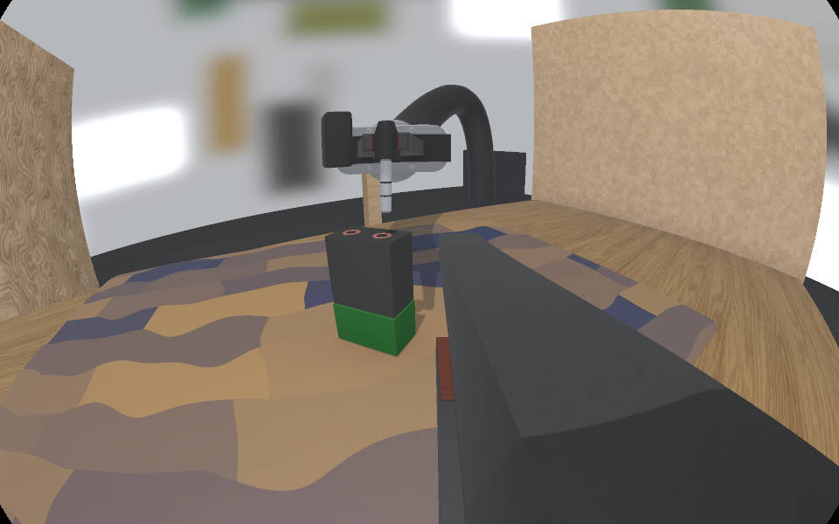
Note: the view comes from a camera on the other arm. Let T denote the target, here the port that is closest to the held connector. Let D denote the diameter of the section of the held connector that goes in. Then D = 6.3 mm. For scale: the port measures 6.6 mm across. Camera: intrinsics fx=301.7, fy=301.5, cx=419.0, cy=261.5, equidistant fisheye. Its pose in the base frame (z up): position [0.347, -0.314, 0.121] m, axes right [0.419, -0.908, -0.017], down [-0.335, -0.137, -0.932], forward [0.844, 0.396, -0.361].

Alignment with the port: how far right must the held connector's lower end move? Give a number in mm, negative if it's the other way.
-3
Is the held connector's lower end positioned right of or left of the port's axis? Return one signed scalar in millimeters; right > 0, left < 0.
3
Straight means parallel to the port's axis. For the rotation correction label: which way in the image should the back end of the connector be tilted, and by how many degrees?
Left, 2°
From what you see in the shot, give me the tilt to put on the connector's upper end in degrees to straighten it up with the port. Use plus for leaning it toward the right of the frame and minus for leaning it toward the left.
-2°
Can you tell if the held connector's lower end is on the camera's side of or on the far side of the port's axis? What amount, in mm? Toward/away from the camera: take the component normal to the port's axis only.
1 mm to the far side
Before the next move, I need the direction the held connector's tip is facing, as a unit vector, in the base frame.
[-0.03, 0.02, -1.00]
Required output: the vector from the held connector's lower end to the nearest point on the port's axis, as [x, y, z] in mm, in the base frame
[-2.4, 1.9, 0.0]
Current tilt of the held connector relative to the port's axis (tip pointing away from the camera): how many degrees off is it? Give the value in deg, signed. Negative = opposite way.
-1
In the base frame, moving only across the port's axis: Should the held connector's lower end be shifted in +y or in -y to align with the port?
+y
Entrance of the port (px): [382, 235]
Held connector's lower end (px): [385, 212]
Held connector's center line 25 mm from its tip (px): [385, 167]
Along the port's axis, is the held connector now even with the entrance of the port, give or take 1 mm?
No
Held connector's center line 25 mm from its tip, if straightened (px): [384, 167]
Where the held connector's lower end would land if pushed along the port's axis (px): [387, 234]
